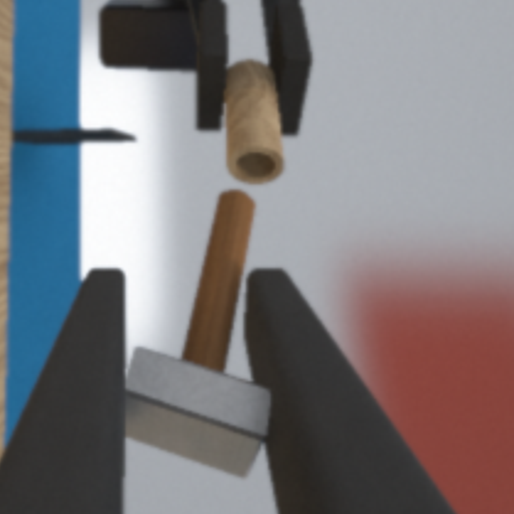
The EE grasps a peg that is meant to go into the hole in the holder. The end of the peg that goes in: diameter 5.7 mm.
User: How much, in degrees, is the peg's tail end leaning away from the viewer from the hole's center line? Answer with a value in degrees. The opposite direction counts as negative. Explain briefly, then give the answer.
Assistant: If it were straight, the peg would be seen about 52° from end-on
It's seen about 57° from end-on
Its tail end leans 57 - 52 = 5° away from the viewer, so its tip points toward the viewer
=> +5
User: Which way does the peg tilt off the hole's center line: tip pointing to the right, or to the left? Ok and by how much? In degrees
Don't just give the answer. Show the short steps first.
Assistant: Tip at [238, 196]
30 mm back along its center line: [194, 403]
If it were straight, that would be at [247, 403]
The difference has a component of 53.7 px to the left
At about 8.4 px/mm, that's 53.7 / 8.4 = 6.4 mm
Its tail end leans asin(6.4 / 30) = 12° that way, so its tip points to the right
=> right, 12°
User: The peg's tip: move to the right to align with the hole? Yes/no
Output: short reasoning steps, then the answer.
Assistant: Tip at [238, 196], hole at [255, 165]
Gap along the axis ≈ 10.7 mm
Pushed straight in, it lands at [235, 143]
Its miss has a component of 18.5 px to the left
Scale that way ≈ 6.04 px/mm
Offset = 18.5 / 6.04 = 3.1 mm
=> yes
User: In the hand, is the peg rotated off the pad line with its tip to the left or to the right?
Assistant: right
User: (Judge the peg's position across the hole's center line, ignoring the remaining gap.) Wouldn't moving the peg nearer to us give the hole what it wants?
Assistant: No
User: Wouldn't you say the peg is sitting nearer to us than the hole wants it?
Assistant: Yes
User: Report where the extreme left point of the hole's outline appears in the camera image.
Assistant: [235, 166]
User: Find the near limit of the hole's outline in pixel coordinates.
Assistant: [254, 152]
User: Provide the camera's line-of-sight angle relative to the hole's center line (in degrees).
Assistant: 49°
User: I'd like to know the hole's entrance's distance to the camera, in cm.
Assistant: 12.1 cm
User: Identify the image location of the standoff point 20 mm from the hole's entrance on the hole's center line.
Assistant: [263, 272]
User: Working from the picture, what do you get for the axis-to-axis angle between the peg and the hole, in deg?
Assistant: 13°
